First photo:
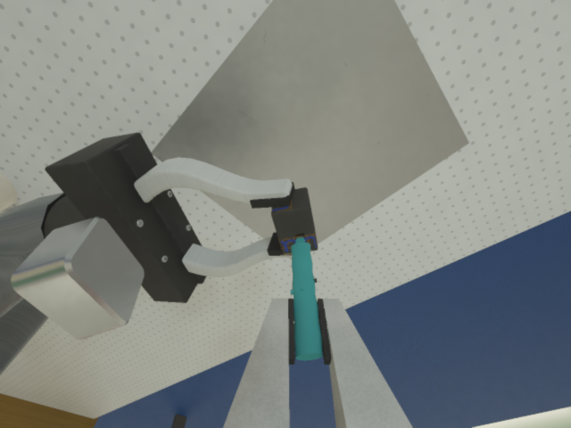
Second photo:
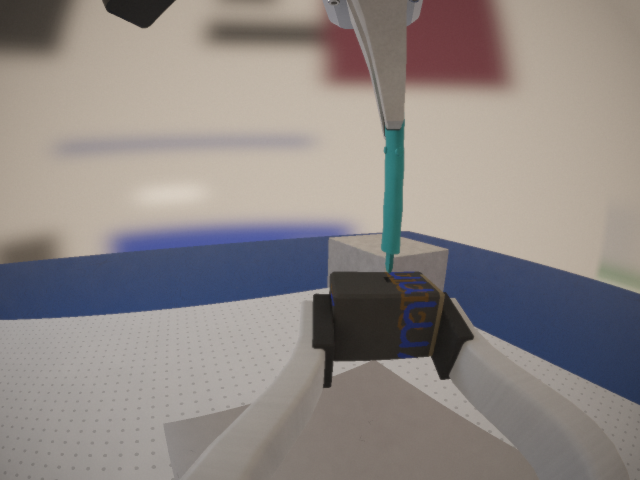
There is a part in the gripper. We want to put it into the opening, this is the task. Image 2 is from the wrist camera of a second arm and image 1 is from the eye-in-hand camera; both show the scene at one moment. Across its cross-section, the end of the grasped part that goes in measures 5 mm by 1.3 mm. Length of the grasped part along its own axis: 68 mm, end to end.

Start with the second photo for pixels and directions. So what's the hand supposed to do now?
It's lined up and straight, so push it straight in.

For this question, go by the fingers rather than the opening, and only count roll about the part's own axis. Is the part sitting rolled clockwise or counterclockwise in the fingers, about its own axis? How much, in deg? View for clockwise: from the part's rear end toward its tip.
Unclear from this view: probably between 7° counterclockwise and 36° counterclockwise. I'd look again from closer, or from another side.

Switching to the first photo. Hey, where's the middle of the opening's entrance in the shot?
(299, 234)

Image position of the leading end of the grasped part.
(299, 238)

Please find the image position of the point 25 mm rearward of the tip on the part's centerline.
(302, 269)

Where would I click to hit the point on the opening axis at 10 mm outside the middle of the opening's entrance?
(300, 246)

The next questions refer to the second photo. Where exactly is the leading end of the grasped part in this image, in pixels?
(388, 271)

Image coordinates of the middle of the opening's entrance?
(387, 279)

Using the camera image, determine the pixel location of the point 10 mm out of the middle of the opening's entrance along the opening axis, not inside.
(390, 250)

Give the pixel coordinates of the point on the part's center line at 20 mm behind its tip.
(392, 210)

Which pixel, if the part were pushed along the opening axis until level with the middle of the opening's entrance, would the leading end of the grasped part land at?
(387, 279)

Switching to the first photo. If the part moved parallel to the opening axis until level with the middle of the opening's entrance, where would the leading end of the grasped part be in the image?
(299, 235)

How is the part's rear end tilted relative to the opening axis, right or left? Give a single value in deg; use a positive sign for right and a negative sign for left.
0
